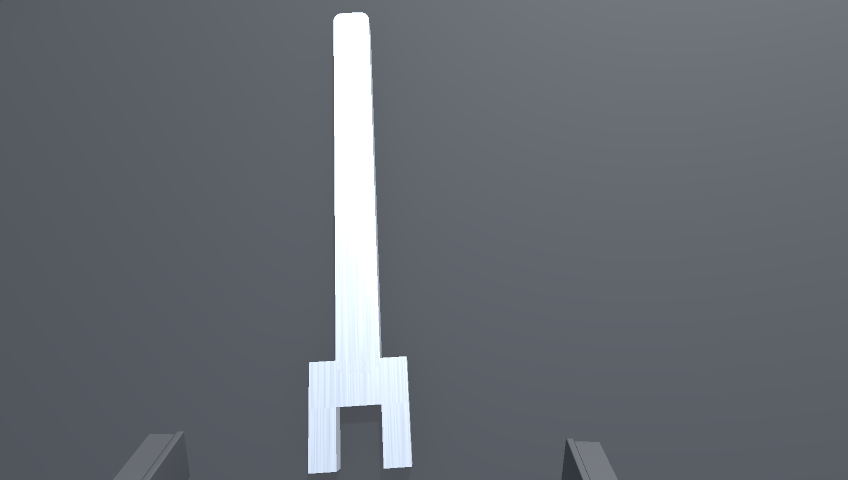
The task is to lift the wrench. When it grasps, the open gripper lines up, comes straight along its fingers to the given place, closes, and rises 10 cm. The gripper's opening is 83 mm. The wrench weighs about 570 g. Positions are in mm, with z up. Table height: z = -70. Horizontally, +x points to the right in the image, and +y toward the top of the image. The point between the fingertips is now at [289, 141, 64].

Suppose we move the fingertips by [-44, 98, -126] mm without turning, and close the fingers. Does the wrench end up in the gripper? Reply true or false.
true

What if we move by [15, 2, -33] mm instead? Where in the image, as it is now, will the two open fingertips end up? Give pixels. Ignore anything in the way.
[294, 435] and [585, 440]

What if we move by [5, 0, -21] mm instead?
[243, 446] and [562, 451]

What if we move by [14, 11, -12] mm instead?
[272, 400] and [603, 406]

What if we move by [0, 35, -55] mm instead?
[272, 330] and [511, 334]

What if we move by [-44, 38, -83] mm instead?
[181, 333] and [389, 337]
